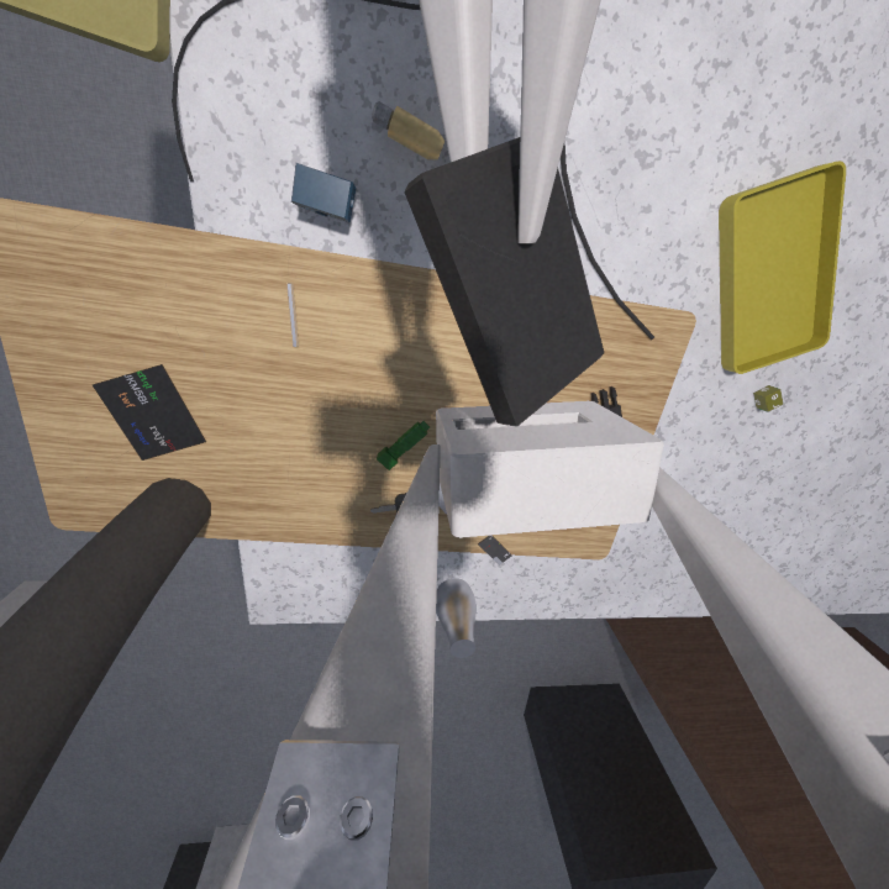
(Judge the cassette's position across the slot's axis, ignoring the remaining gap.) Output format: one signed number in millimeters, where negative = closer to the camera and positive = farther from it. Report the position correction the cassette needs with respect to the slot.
10.1

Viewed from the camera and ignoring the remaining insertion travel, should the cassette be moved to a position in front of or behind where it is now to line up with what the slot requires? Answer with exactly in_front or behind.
behind

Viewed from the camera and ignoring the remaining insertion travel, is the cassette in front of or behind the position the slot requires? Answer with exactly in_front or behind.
in_front

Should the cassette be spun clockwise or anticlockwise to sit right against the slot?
clockwise

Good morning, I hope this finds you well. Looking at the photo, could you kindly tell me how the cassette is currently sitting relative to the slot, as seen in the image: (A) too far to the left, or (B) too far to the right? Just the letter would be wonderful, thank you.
B

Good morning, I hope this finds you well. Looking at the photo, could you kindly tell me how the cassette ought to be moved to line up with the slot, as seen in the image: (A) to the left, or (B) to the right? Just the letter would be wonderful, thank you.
A

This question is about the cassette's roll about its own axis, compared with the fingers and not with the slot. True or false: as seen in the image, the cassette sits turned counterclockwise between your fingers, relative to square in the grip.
False

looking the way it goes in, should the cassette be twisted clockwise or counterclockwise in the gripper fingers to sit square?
counterclockwise

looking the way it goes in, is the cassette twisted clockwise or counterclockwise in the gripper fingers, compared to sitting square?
clockwise

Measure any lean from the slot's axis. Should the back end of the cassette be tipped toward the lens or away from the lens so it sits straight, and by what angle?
Away from the lens, 10°

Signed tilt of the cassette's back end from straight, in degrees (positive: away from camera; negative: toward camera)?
-10°

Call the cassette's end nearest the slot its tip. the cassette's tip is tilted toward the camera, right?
no

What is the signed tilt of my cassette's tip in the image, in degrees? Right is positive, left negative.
20°
